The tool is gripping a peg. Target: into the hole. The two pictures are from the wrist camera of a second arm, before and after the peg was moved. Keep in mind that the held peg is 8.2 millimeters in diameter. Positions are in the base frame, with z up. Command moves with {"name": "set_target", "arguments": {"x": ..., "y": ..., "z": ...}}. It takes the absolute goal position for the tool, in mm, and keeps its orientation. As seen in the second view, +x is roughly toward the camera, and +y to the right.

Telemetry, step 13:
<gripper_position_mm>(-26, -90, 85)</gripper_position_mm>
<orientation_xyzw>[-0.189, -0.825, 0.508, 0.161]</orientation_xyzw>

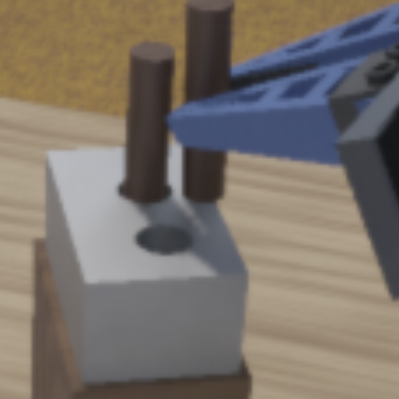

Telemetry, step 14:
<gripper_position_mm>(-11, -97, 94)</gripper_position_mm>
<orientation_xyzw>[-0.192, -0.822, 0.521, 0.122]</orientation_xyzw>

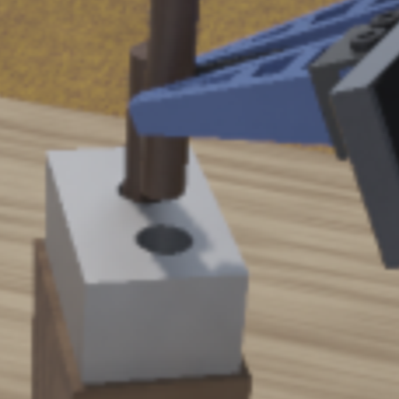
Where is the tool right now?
(-11, -97, 94)

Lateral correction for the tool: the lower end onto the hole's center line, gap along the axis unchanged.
{"name": "set_target", "arguments": {"x": -10, "y": -96, "z": 94}}

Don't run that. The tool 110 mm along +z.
{"name": "set_target", "arguments": {"x": -11, "y": -97, "z": 204}}

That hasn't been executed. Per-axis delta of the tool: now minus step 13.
(15, -7, 9)
